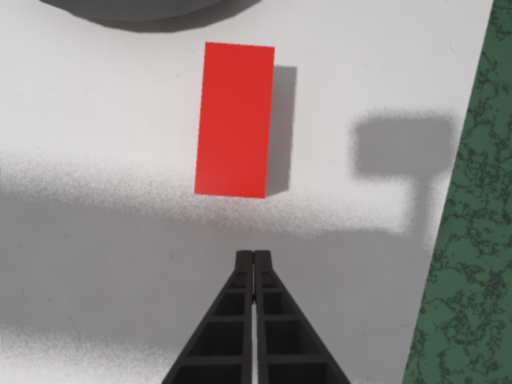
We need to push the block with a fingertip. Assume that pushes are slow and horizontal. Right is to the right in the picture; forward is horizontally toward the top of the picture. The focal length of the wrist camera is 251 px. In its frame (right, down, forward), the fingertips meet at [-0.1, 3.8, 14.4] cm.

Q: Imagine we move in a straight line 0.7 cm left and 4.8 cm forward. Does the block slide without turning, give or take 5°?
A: Yes.
